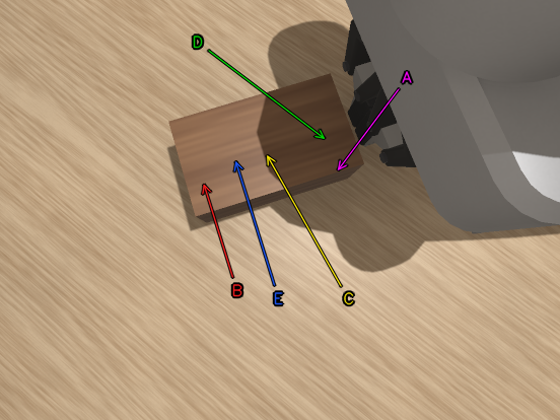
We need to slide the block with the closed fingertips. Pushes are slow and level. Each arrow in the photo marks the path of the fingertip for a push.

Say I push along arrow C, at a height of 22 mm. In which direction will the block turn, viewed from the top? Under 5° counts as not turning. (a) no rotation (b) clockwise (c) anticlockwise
a
